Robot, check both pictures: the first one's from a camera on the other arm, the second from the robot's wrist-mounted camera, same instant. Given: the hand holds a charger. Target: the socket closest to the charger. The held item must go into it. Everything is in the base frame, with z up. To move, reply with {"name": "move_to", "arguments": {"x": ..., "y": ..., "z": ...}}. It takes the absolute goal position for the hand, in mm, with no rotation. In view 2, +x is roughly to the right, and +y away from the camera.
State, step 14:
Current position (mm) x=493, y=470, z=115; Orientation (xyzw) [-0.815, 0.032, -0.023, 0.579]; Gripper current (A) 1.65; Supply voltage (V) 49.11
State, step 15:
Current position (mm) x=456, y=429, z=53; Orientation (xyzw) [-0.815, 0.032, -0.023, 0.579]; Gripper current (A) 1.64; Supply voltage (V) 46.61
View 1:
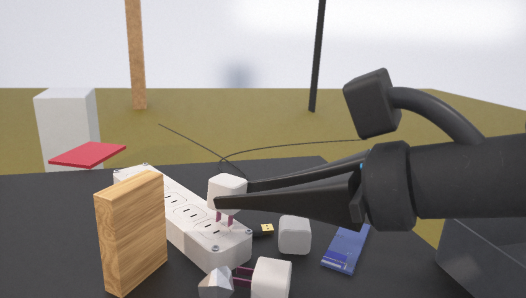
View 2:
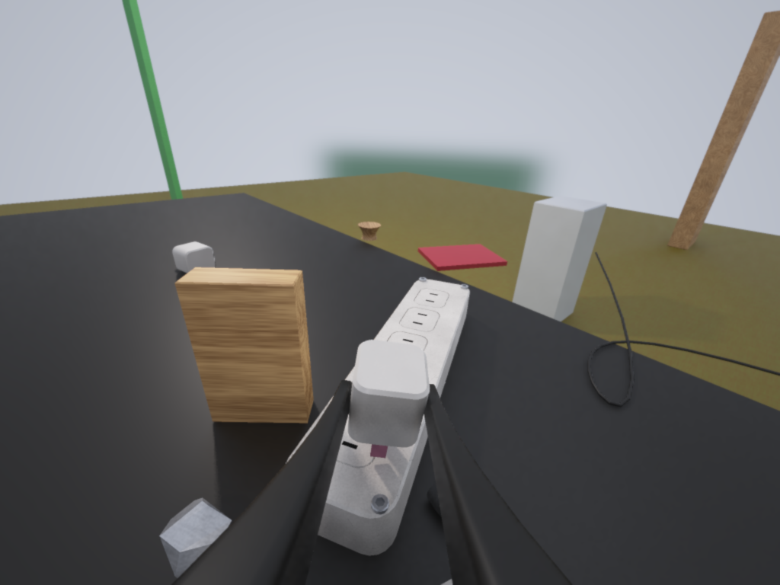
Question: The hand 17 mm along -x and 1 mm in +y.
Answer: {"name": "move_to", "arguments": {"x": 439, "y": 430, "z": 53}}

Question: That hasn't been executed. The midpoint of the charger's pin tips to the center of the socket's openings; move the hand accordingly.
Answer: {"name": "move_to", "arguments": {"x": 446, "y": 436, "z": 51}}
